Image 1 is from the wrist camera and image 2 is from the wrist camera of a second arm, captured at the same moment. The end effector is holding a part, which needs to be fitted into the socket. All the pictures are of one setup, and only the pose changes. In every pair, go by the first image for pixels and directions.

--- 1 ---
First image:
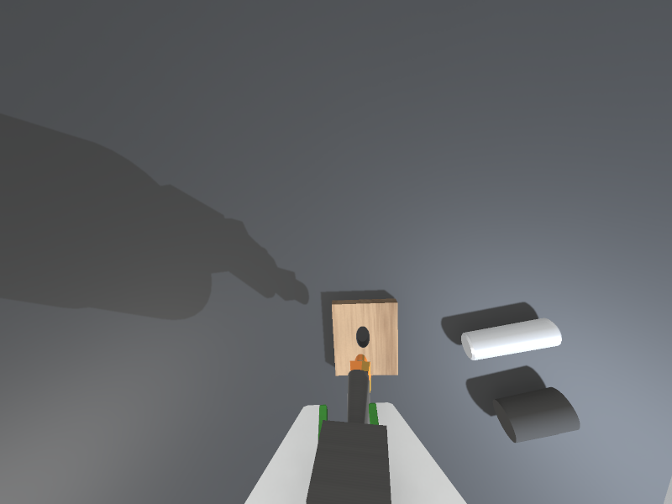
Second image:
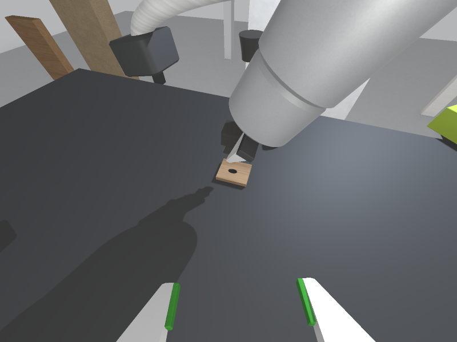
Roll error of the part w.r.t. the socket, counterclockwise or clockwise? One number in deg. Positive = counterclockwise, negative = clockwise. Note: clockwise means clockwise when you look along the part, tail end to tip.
0
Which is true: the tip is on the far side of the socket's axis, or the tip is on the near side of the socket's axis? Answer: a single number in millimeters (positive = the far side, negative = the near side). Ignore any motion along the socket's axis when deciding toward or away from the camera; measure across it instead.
0
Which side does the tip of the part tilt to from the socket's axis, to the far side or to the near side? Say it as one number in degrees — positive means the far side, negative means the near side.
-5
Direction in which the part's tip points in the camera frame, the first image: [0.14, -0.26, 0.95]
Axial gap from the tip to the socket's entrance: 22 mm

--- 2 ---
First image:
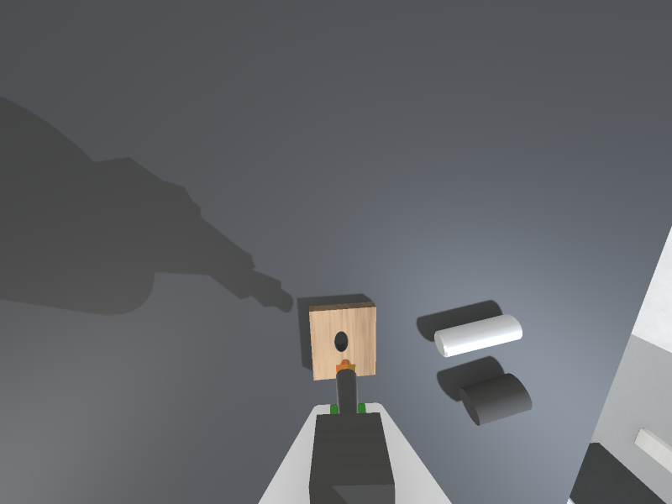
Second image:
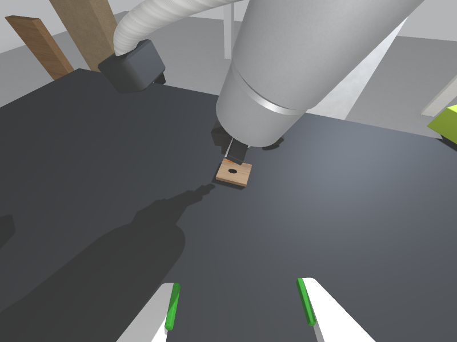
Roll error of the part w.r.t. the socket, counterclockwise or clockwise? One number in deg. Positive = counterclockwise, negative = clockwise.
1
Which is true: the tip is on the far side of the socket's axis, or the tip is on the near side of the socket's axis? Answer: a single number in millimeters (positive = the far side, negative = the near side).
0
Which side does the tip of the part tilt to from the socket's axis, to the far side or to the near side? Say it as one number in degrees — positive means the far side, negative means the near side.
8
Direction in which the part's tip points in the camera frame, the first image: [0.01, -0.14, 0.99]
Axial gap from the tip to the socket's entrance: 20 mm

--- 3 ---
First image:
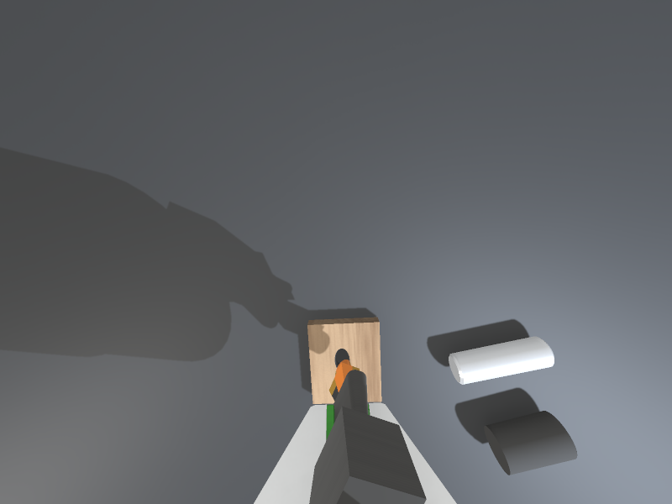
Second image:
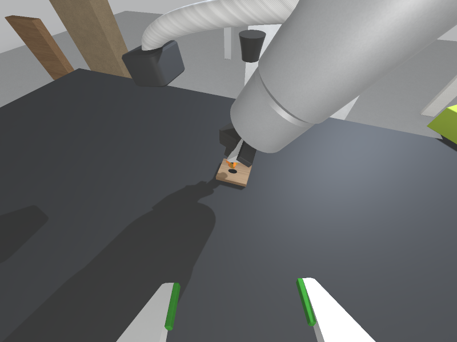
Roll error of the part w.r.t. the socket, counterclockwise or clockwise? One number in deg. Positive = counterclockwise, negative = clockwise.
-25
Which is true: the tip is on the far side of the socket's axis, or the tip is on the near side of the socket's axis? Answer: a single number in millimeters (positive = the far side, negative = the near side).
-2
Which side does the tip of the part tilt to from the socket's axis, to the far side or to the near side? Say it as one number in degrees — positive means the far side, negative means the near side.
0
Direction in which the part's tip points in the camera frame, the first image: [-0.06, -0.14, 0.99]
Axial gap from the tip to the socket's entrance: 9 mm

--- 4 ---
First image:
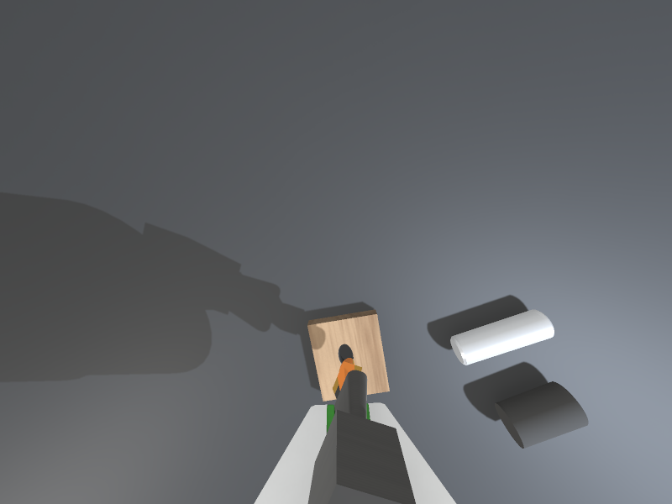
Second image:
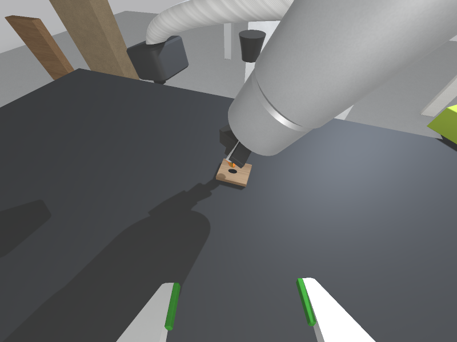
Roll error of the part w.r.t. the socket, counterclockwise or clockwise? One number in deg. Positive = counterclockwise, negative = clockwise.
-30
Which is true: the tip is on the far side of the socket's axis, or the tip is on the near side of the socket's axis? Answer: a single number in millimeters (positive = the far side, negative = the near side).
-2
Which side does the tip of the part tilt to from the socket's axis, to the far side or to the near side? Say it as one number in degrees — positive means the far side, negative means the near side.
-2
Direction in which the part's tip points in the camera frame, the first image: [0.01, -0.18, 0.98]
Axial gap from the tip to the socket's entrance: 12 mm

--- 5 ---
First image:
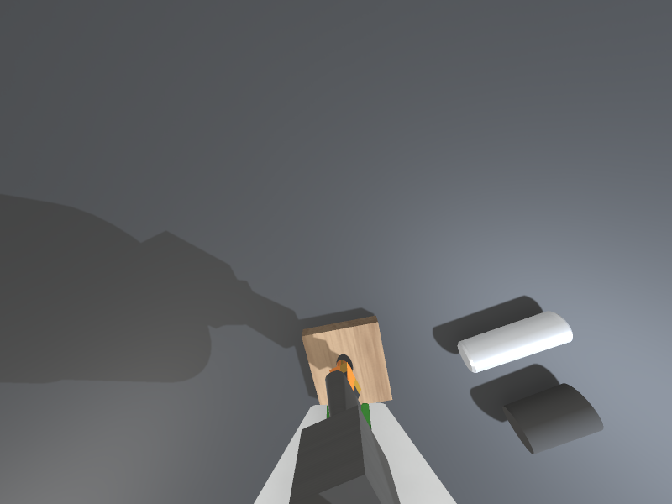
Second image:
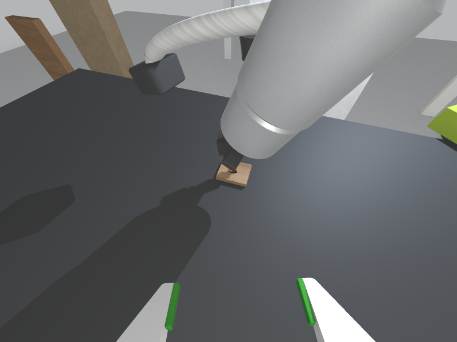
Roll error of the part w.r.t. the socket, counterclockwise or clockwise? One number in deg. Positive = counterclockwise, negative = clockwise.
15
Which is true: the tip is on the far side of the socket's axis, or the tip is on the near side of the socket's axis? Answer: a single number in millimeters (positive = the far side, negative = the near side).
0
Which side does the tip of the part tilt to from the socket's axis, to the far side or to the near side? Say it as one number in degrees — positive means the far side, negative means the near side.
6
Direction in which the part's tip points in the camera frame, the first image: [0.01, -0.14, 0.99]
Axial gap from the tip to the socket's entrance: 3 mm

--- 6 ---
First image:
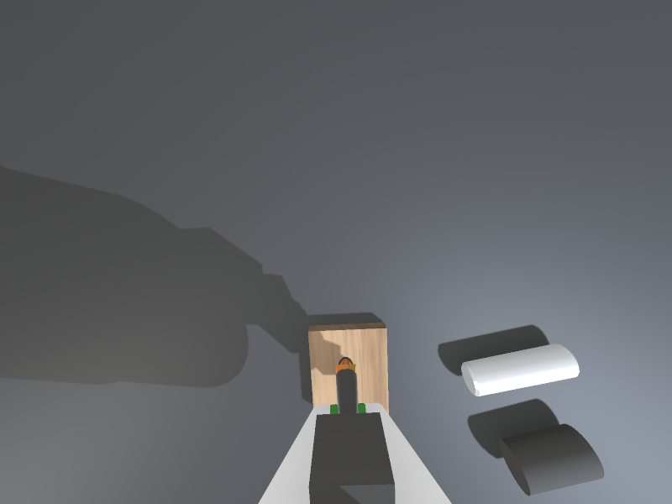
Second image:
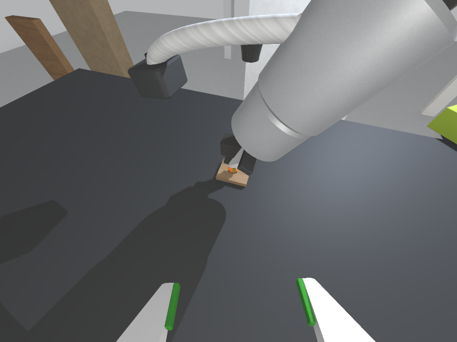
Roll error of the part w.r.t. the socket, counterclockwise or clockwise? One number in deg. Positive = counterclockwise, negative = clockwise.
0
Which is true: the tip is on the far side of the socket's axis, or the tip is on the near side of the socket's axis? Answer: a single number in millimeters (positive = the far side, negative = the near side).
0
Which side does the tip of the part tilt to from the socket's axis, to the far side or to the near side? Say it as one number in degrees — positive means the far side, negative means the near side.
0
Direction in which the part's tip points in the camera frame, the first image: [0.01, -0.14, 0.99]
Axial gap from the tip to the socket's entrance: 0 mm
